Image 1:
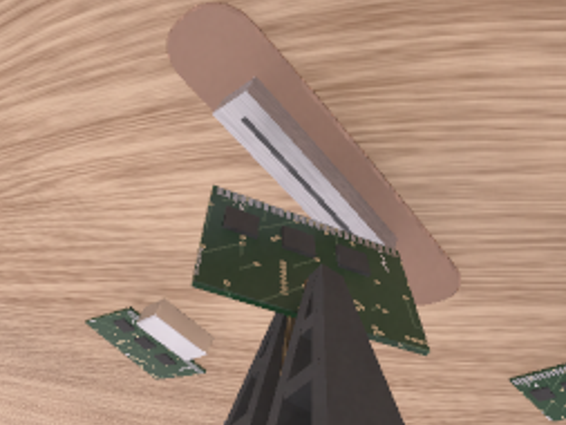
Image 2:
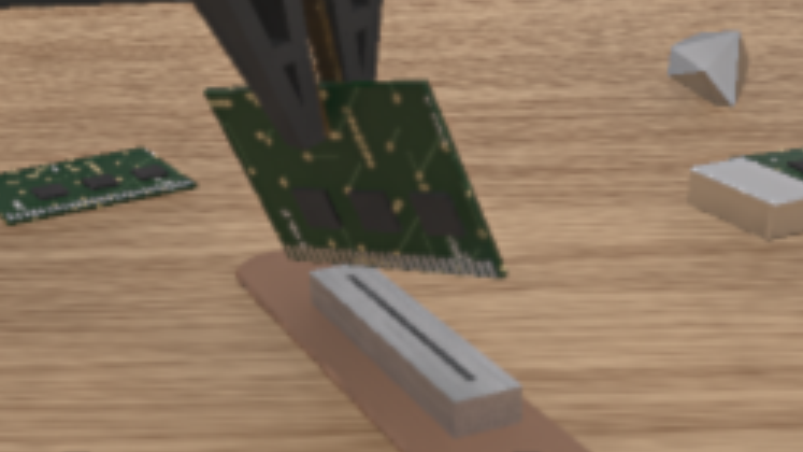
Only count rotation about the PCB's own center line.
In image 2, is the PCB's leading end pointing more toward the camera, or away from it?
away
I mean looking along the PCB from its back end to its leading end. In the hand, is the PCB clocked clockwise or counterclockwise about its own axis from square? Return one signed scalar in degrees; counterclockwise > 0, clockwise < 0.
12.9
